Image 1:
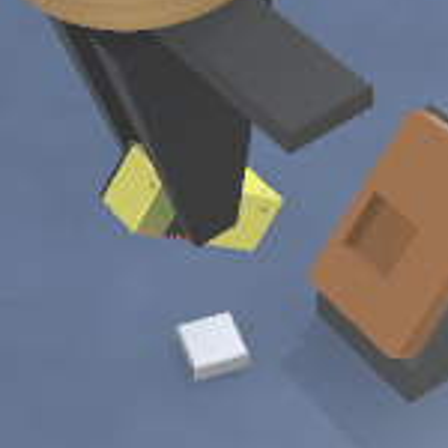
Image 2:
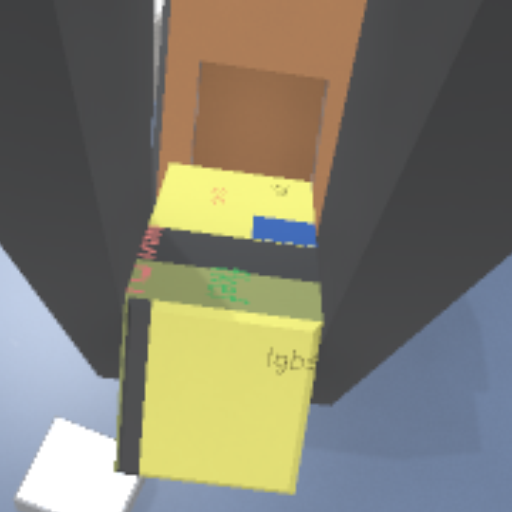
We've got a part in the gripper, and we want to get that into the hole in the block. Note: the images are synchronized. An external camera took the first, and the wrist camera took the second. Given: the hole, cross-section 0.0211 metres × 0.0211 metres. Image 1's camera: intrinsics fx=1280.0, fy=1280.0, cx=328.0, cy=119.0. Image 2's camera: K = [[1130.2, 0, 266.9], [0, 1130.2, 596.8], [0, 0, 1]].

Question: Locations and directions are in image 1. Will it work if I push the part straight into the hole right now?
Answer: Yes. It's lined up and straight, so slide it straight in.
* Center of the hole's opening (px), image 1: (379, 237)
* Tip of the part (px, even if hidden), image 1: (252, 209)
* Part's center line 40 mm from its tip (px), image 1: (150, 190)
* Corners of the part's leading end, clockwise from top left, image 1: (249, 171), (282, 201), (254, 247), (222, 216)
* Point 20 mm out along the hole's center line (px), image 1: (341, 230)
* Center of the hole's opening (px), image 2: (256, 138)
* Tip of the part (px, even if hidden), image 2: (233, 241)
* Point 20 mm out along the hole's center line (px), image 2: (254, 167)
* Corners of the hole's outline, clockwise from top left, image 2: (199, 60), (329, 79), (309, 210), (187, 194)
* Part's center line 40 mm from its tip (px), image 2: (217, 371)
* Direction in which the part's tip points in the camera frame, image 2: [0.01, -0.56, 0.83]
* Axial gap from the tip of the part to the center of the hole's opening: 6.08 cm
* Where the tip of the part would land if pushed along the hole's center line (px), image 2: (245, 132)
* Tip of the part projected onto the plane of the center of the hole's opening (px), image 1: (376, 231)
